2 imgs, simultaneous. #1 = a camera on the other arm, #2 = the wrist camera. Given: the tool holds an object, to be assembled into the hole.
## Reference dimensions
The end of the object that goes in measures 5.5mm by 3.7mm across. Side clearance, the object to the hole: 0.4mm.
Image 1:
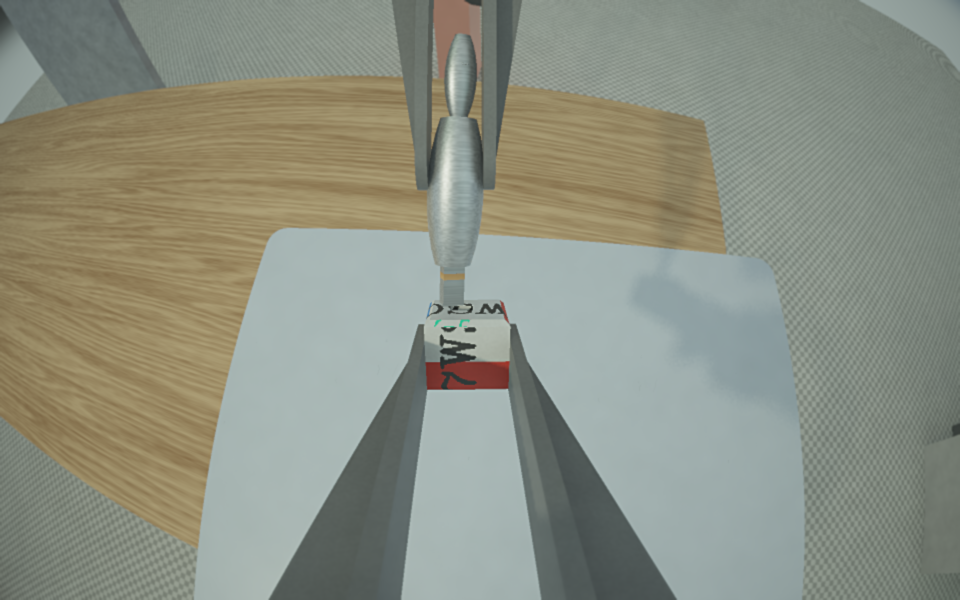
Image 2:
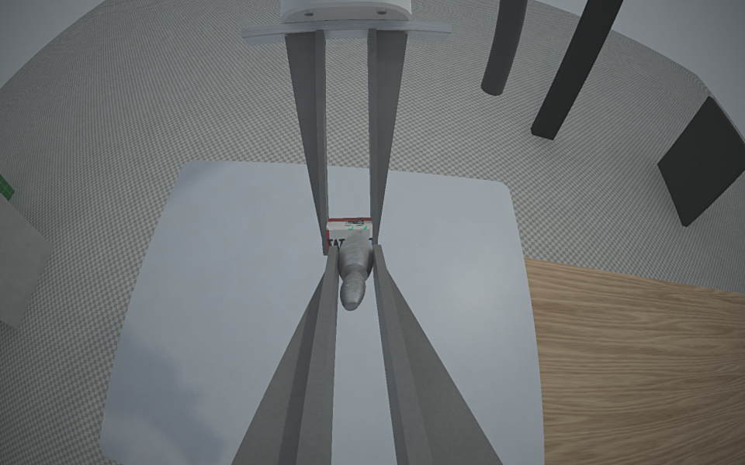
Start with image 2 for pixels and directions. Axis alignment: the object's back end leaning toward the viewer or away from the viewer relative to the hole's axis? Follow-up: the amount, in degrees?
2 degrees away
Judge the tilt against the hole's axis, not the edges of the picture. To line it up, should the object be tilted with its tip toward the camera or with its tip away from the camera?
Tilt it 2° with its tip away from the camera.
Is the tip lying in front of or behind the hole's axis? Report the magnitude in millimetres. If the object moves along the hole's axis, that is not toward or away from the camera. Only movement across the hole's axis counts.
8 mm in front
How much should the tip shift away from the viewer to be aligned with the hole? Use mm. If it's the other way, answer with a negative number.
8
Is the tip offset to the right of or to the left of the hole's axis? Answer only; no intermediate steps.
right
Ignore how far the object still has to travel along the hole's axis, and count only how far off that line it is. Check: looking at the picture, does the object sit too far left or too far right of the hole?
Too far right
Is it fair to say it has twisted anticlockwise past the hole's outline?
Yes
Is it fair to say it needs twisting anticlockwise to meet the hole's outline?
No
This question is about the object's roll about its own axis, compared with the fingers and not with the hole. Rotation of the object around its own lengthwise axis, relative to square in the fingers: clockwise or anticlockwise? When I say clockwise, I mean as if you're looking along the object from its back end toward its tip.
anticlockwise
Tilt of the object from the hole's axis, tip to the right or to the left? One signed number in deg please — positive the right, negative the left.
3
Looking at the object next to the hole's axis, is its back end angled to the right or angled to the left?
left
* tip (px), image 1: (451, 304)
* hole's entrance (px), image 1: (461, 307)
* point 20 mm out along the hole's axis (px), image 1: (460, 236)
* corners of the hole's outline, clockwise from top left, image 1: (450, 305), (472, 305), (472, 310), (450, 310)
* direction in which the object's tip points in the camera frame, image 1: [-0.05, 0.96, 0.26]
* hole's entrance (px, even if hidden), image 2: (353, 249)
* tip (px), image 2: (358, 235)
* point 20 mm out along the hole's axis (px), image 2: (353, 263)
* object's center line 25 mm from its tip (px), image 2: (356, 253)
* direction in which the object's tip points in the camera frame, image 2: [-0.01, -0.28, 0.96]
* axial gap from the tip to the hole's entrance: 4 mm
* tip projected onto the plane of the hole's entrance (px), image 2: (357, 233)
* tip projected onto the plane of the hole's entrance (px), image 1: (451, 317)
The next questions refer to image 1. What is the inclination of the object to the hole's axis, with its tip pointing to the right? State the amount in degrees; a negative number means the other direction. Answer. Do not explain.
-3
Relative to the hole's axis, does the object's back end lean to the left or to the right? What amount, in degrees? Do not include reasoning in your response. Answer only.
3 degrees right
